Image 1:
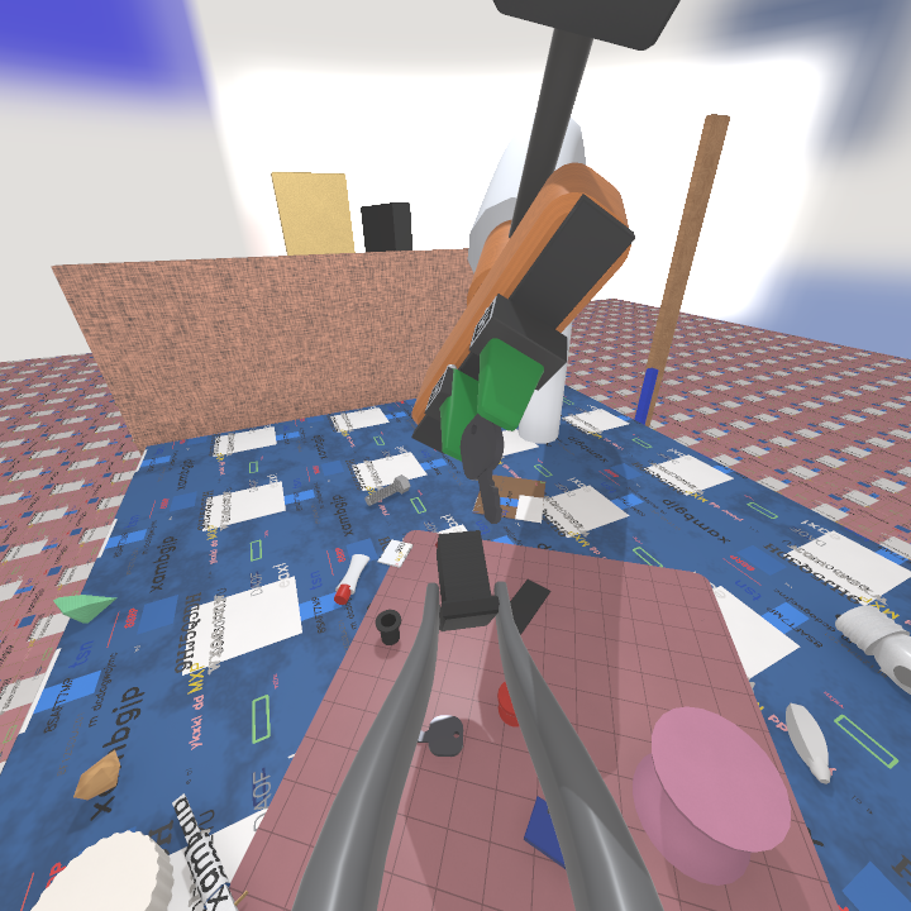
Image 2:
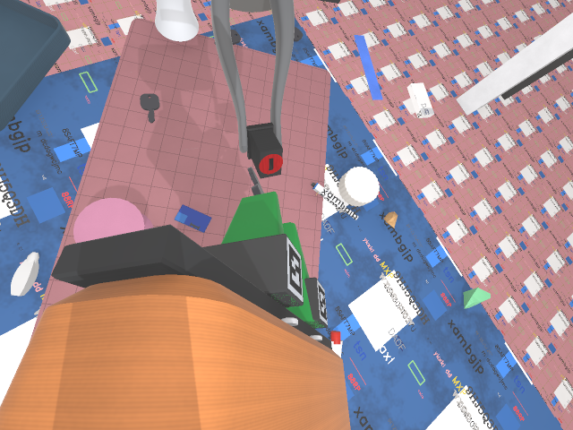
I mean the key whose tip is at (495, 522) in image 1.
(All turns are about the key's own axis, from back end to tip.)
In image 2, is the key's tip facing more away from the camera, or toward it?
Away

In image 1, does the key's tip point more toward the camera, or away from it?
Toward
